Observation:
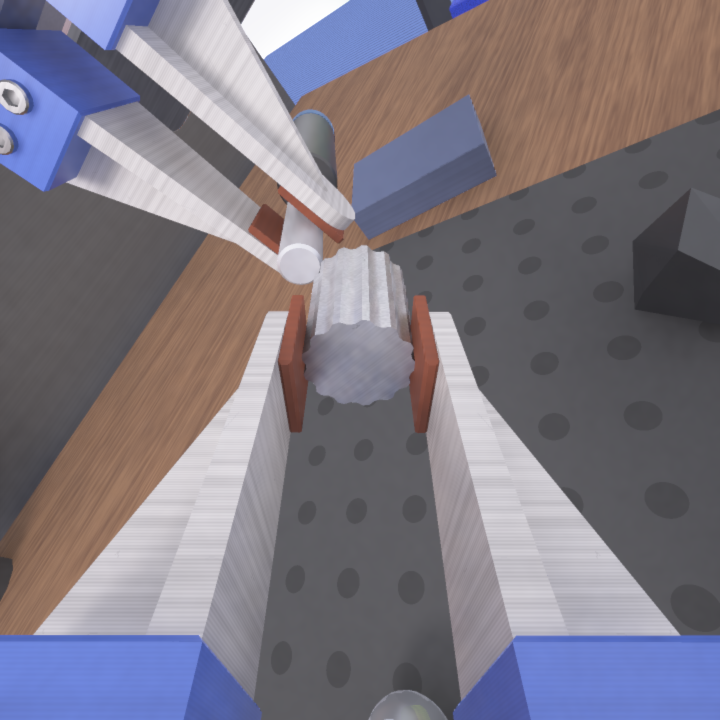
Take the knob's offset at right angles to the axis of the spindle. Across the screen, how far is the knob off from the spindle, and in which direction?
11.2 mm to the right
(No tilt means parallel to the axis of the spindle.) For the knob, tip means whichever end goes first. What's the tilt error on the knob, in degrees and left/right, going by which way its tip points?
4° right
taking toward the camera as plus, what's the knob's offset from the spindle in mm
-3.9 mm
